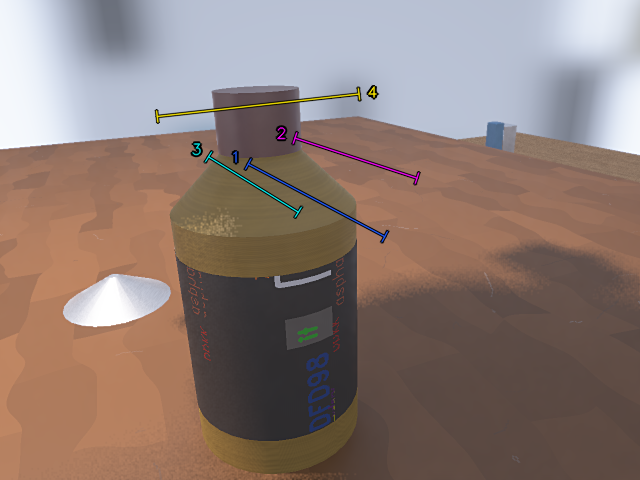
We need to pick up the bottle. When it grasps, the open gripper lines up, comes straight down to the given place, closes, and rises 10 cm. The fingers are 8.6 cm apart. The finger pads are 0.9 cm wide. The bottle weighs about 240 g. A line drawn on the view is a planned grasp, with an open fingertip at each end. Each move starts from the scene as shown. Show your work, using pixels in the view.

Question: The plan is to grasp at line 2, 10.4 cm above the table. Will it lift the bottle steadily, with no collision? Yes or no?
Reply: Open fingertips: [295, 138] and [416, 178]
Way in: clear.
Between the pads: nothing. They close 1.0 cm short of it.
Answer: No

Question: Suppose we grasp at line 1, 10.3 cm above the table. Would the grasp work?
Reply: Open fingertips: [248, 164] and [384, 236]
Way in: a finger hits the bottle at [229, 89].
Answer: No
